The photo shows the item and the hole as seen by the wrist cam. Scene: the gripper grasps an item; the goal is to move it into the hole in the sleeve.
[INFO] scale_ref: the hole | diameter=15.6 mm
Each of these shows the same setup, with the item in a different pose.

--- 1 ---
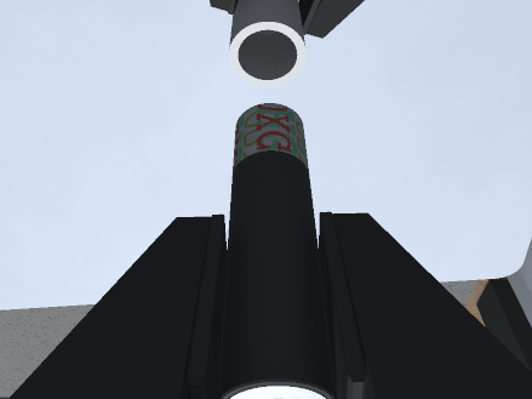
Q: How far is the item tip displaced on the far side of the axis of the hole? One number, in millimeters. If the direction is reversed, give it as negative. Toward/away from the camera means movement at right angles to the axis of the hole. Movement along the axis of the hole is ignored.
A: 0.0

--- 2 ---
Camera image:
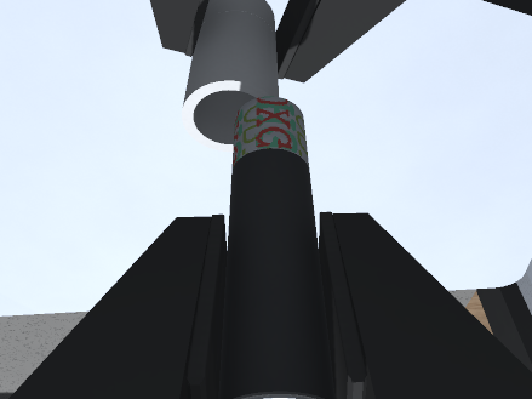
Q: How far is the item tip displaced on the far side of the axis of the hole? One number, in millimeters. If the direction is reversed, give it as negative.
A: 0.1

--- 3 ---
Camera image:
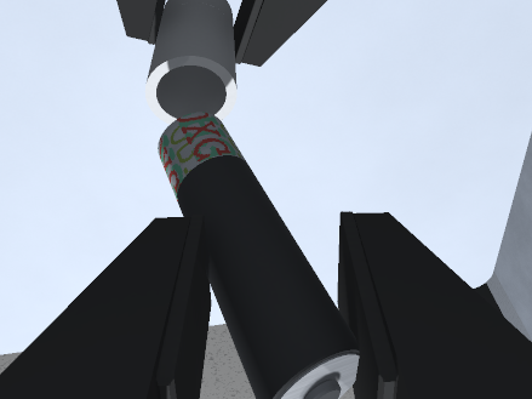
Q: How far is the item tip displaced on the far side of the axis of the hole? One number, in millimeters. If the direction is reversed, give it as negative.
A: 2.7

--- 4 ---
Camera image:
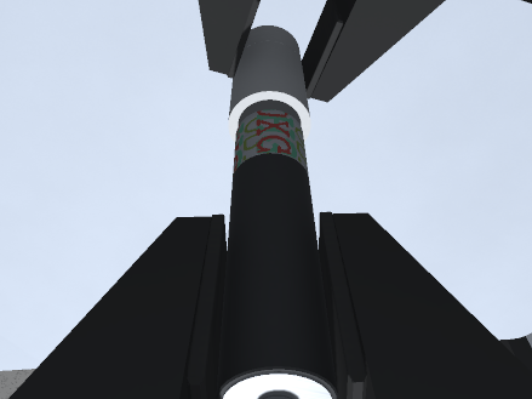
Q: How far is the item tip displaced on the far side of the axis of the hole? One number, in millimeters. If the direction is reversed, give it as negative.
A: -7.6

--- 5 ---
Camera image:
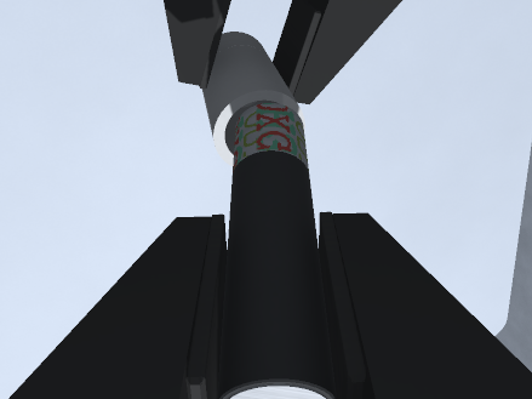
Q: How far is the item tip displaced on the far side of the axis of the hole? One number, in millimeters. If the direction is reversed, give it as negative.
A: -1.9

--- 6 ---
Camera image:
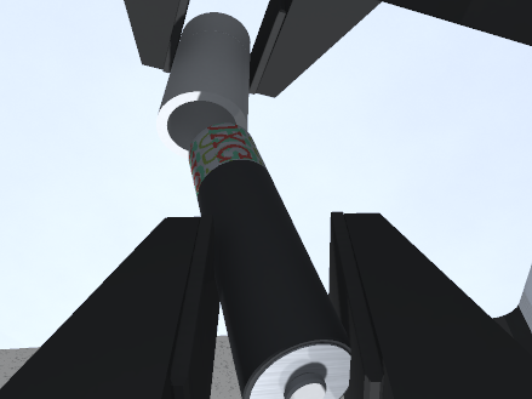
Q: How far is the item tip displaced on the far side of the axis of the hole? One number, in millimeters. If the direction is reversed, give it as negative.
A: 0.4

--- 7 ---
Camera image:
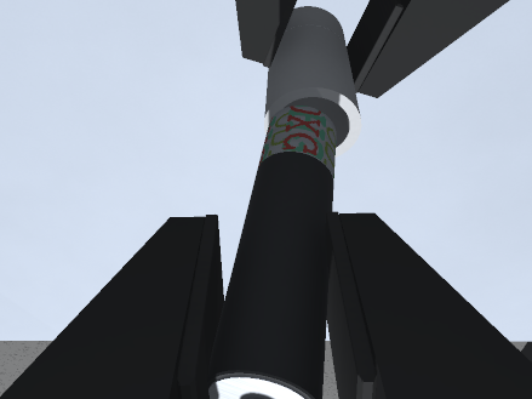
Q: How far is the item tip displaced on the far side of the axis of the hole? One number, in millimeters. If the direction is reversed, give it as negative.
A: 0.5

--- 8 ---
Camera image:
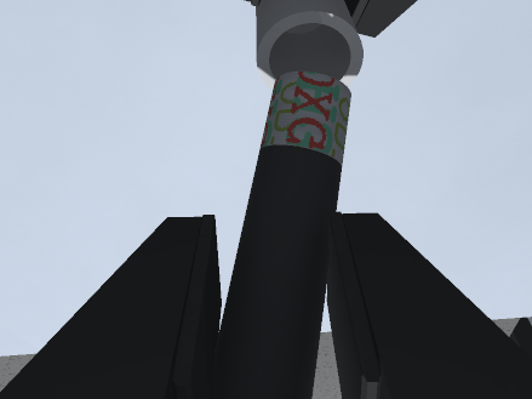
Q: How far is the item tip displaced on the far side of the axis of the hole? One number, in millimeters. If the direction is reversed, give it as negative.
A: 3.3
